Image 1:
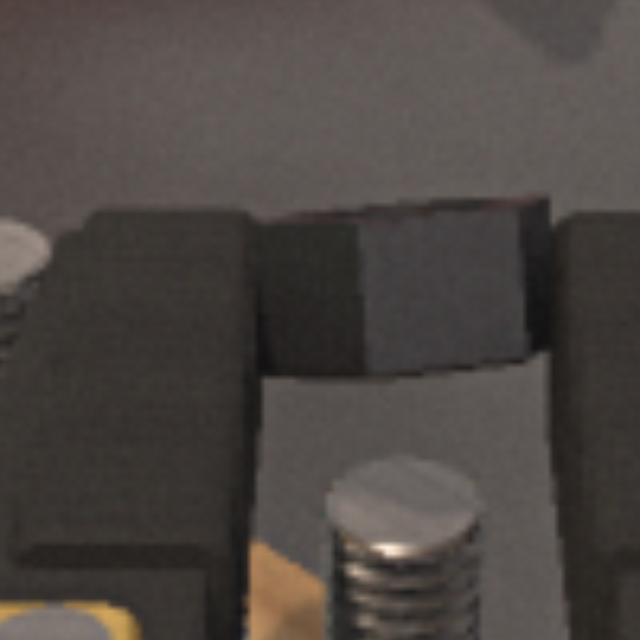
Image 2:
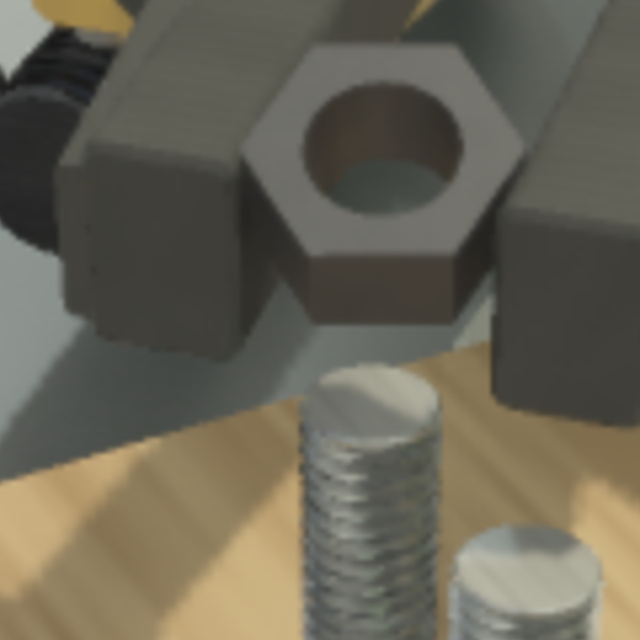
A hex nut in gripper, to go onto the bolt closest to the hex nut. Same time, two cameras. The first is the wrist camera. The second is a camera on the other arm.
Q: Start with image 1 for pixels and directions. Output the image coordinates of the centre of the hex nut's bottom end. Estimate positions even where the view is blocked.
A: (411, 361)
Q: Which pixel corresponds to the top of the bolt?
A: (404, 501)
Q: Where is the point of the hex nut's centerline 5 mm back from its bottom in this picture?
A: (403, 250)
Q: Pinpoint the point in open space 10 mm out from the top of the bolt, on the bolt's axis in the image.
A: (407, 314)
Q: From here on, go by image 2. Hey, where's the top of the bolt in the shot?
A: (371, 402)
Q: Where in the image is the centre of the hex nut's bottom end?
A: (385, 224)
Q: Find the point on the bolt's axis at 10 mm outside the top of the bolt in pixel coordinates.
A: (373, 241)
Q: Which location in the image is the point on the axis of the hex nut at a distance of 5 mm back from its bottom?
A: (383, 168)
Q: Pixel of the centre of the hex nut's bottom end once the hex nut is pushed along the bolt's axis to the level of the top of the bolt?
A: (383, 372)
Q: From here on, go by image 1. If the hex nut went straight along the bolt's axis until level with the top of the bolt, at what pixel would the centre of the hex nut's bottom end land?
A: (408, 538)
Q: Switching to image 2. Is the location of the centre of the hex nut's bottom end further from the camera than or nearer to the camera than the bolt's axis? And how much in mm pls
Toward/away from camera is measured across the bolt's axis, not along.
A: 2.9 mm further
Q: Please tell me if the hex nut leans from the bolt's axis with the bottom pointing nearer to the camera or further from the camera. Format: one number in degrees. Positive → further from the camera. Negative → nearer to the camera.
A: +25
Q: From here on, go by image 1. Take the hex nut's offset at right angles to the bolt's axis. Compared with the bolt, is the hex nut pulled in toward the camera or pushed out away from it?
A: Pulled in
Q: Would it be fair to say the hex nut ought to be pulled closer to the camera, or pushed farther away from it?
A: pushed
